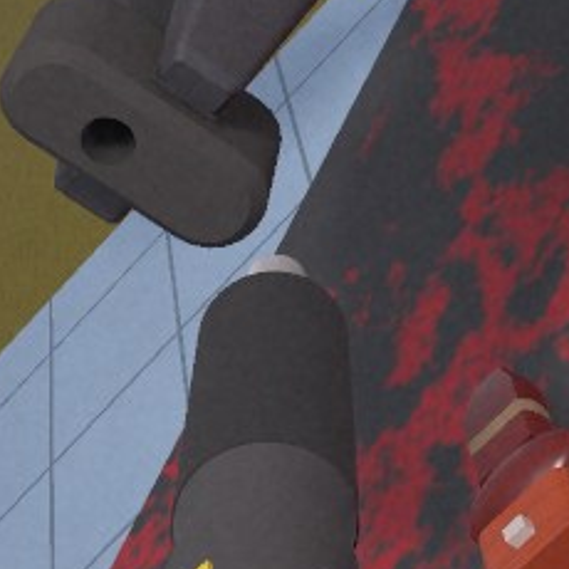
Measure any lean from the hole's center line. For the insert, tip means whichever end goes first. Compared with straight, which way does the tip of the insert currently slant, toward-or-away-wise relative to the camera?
Away from the camera
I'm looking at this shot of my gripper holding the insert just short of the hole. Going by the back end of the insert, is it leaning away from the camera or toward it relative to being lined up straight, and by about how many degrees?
Toward the camera, 12.6°
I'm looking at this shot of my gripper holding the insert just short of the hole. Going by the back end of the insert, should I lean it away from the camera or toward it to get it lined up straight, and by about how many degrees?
Away from the camera, 12.6°
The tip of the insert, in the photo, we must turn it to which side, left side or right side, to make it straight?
right
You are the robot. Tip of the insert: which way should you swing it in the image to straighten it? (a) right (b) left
a
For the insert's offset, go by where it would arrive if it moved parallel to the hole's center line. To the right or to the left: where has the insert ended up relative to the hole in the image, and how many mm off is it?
To the right, 21.2 mm
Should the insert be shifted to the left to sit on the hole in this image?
Yes
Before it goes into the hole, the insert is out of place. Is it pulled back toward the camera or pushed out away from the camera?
Pulled back
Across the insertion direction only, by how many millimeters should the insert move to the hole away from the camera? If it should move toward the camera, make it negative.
+8.2 mm
